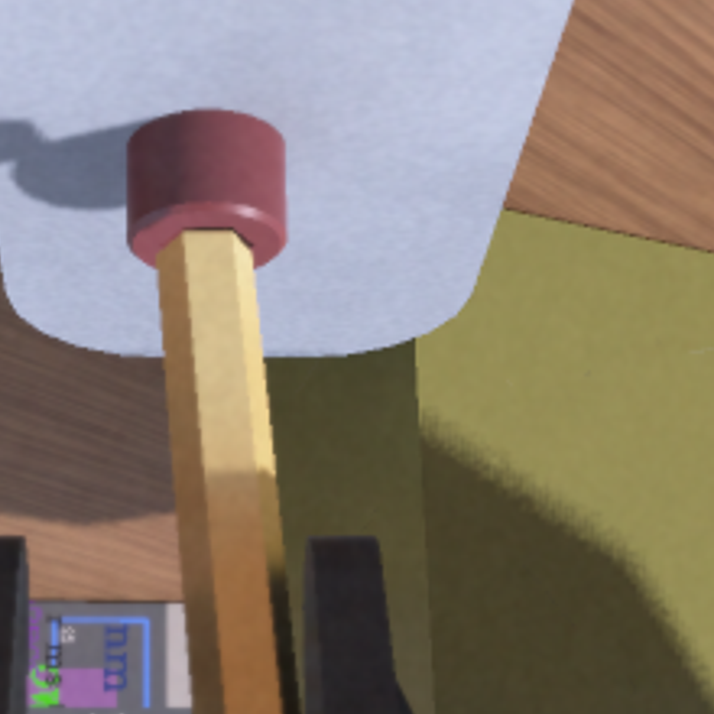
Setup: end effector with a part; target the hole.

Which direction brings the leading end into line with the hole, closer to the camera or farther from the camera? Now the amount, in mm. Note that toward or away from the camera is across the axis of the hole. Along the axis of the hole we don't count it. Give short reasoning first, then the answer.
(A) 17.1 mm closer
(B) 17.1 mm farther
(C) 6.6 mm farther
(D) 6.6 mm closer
Leading end at [203, 249], hole at [206, 245]
Gap along the axis ≈ 3.5 mm
Pushed straight in, it lands at [202, 194]
Its miss has a component of 50.8 px closer to the camera
Scale that way ≈ 7.73 px/mm
Offset = 50.8 / 7.73 = 6.6 mm
So: C

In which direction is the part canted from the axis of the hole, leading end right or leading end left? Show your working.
Leading end at [203, 249]
20 mm back along its center line: [233, 574]
If it were straight, that would be at [206, 586]
The difference has a component of 27.6 px right
At about 18.91 px/mm, that's 27.6 / 18.91 = 1.5 mm
Its rear end leans asin(1.5 / 20) = 4° that way, so its leading end points left
So: Left

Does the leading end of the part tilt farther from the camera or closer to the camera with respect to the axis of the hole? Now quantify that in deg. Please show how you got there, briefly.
Leading end at [203, 249]
20 mm back along its center line: [233, 574]
If it were straight, that would be at [206, 586]
The difference has a component of 9.4 px closer to the camera
At about 5.41 px/mm, that's 9.4 / 5.41 = 1.7 mm
Its rear end leans asin(1.7 / 20) = 5° that way, so its leading end points farther from the camera
So: 5° farther
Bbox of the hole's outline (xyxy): [162, 226, 251, 263]
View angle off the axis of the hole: 63°
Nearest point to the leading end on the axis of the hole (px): [207, 297]
